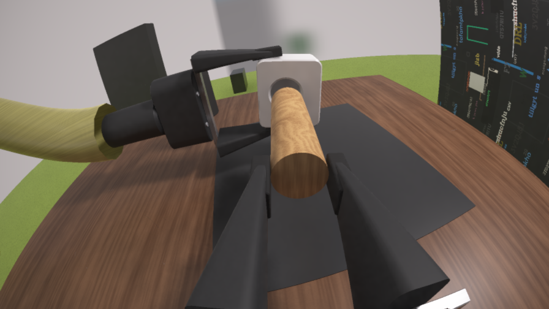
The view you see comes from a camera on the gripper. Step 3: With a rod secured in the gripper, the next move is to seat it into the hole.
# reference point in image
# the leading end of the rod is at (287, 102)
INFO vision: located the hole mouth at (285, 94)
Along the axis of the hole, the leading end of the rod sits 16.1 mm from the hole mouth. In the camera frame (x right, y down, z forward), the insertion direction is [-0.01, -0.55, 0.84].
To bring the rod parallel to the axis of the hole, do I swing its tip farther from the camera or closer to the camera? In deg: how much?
0 deg

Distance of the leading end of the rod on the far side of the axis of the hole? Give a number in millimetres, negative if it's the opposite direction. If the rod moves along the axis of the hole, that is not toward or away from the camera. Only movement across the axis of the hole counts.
3.1

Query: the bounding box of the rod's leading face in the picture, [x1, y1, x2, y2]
[271, 87, 303, 117]

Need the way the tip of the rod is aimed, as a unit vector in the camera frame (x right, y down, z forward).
[-0.01, -0.54, 0.84]

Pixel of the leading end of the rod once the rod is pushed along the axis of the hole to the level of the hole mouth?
(286, 97)

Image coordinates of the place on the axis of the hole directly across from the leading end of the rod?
(286, 99)

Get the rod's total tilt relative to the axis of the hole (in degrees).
0 deg
